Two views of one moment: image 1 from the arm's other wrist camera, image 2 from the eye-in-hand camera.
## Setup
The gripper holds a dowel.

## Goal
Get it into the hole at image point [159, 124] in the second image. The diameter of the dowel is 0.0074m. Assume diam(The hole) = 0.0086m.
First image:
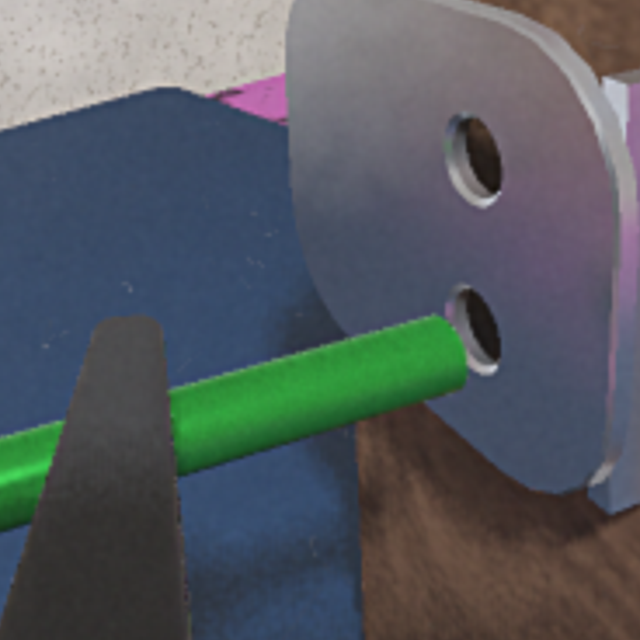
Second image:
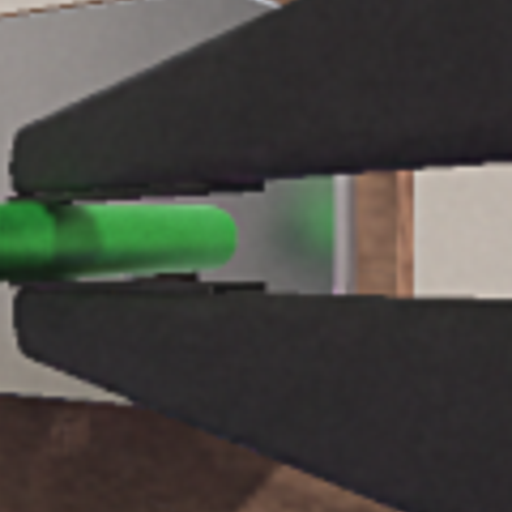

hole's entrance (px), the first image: (471, 159)
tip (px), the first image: (448, 351)
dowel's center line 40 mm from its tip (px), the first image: (44, 471)
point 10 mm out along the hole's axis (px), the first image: (387, 179)
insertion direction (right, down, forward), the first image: [0.93, -0.19, 0.31]
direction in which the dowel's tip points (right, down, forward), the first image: [0.93, -0.19, 0.31]
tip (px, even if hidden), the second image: (207, 238)
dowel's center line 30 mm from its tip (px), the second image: (61, 241)
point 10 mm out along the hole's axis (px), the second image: (117, 121)
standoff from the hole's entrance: 10 mm
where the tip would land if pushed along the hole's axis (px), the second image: (249, 236)
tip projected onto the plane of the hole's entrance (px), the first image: (539, 324)
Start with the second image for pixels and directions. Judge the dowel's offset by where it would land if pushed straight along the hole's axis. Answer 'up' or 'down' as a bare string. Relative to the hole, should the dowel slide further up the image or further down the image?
up
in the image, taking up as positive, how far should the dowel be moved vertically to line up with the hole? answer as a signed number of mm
+13 mm
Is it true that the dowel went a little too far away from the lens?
No
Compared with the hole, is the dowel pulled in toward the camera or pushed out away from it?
Pulled in
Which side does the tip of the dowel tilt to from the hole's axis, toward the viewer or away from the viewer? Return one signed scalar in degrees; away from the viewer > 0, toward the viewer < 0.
0
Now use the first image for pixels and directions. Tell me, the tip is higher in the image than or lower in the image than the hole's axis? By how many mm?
lower, 17 mm
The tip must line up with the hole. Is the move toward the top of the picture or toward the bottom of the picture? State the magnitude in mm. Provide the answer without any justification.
up, 17 mm
